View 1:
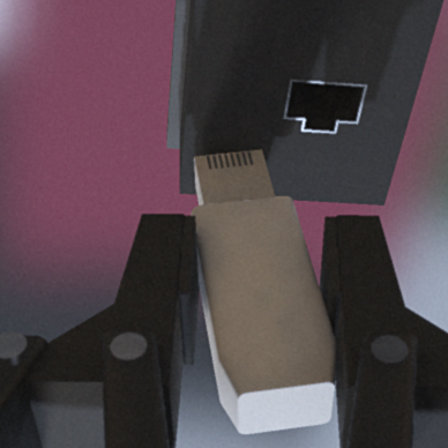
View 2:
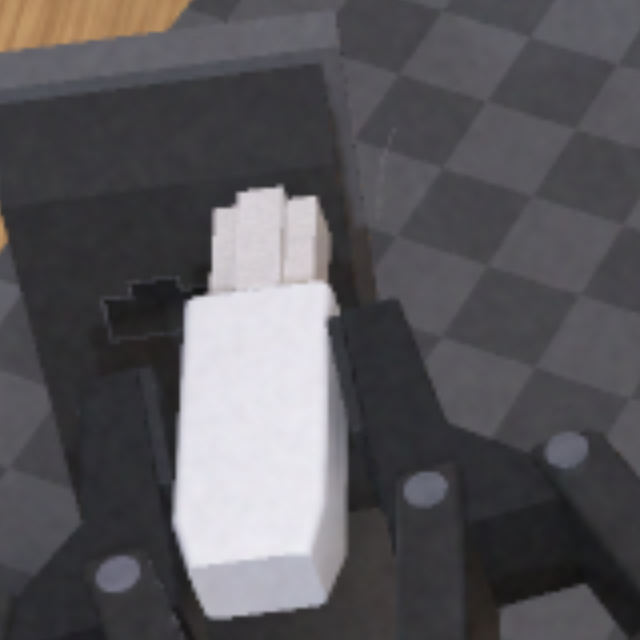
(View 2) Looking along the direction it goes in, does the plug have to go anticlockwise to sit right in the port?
No

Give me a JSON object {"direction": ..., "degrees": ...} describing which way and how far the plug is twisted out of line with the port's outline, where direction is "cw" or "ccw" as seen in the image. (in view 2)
{"direction": "ccw", "degrees": 7}

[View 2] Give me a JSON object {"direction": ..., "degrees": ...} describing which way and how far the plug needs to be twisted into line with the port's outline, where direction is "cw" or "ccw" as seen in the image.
{"direction": "cw", "degrees": 7}

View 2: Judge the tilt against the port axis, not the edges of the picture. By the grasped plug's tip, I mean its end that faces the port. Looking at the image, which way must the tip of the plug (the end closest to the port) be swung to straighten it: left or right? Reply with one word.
left

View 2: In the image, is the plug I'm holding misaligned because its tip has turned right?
Yes

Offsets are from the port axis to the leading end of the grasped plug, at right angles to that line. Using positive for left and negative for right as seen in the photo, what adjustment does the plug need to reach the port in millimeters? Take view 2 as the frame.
+13.6 mm

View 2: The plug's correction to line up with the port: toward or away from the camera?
Away

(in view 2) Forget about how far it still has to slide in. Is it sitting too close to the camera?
Yes
